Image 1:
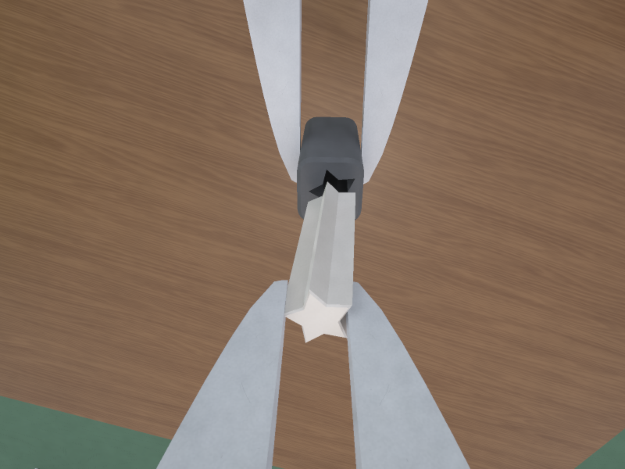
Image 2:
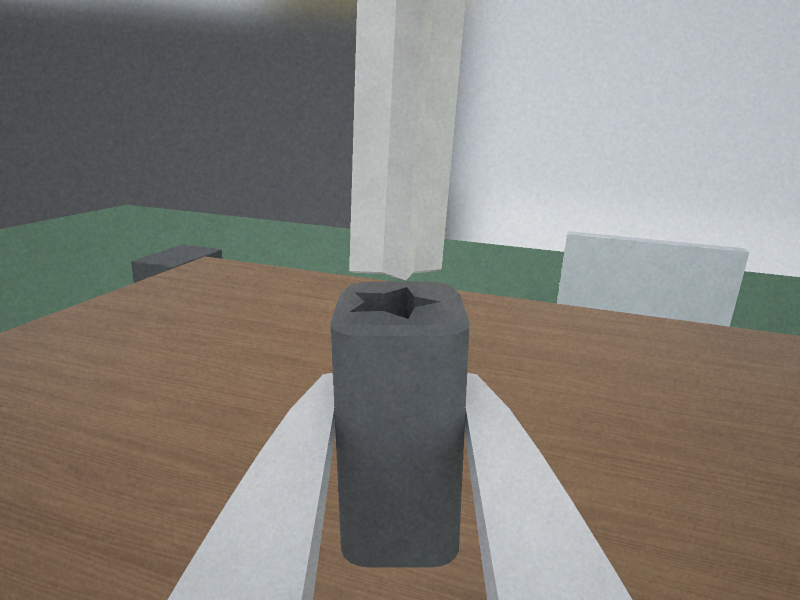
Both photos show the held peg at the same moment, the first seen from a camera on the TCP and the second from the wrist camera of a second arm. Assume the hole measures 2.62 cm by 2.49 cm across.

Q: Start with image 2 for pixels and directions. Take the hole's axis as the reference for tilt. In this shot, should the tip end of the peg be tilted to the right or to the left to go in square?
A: It should be tilted to the right.

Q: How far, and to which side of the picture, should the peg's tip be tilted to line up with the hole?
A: 3° to the right

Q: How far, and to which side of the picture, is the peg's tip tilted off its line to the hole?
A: 3° to the left

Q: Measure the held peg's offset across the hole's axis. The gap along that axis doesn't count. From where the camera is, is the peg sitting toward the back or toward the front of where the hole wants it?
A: back

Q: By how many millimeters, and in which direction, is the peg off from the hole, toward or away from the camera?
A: 2.5 mm away from the camera

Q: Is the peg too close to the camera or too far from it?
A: Too far
